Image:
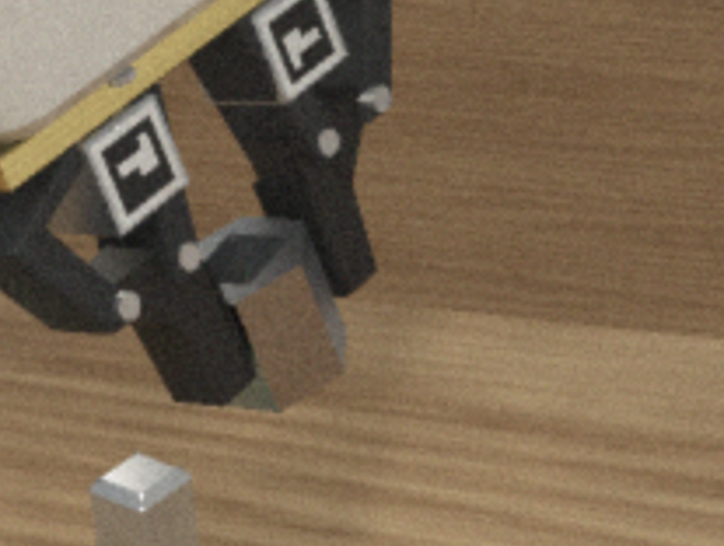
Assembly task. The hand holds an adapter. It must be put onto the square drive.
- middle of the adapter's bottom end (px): [283, 367]
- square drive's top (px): [139, 472]
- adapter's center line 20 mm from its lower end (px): [246, 276]
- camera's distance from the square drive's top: 53.0 cm
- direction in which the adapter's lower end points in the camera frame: [0.31, 0.85, 0.43]
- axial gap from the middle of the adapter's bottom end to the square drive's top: 3.2 mm
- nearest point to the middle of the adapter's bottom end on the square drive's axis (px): [137, 456]
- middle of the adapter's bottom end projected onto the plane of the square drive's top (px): [285, 384]
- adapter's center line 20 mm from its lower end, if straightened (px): [272, 266]
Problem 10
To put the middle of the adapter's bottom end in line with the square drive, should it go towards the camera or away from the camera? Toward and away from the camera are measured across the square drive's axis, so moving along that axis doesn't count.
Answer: towards
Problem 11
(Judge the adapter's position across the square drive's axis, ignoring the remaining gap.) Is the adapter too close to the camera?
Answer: No.
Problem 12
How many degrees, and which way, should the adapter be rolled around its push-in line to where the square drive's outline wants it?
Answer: 6.9° clockwise.
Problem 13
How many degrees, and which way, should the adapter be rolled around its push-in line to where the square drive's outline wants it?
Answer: 6.9° clockwise.
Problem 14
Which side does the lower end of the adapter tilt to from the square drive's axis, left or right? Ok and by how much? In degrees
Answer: right, 13.6 degrees
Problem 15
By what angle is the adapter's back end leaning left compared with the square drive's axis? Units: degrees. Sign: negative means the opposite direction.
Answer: 13.6
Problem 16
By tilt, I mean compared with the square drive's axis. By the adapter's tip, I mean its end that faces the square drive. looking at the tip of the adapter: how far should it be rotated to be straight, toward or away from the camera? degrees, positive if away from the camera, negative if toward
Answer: -4.0°
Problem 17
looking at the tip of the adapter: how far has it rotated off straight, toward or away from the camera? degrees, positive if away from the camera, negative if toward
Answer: +4.0°
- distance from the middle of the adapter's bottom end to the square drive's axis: 34.6 mm
